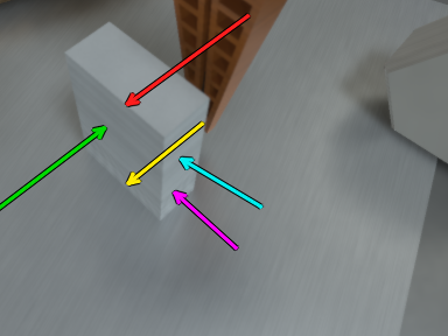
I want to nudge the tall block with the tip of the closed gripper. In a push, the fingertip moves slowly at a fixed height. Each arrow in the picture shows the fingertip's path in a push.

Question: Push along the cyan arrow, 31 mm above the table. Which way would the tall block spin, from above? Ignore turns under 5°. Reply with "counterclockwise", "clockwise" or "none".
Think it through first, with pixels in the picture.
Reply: The push goes from [260, 206] to [181, 159].
In the picture, it goes mostly left.
The center of mass is at [136, 129].
The push's line passes through the center of mass.
Pushing left, through the center of mass, slides it with almost no turn.
Answer: none
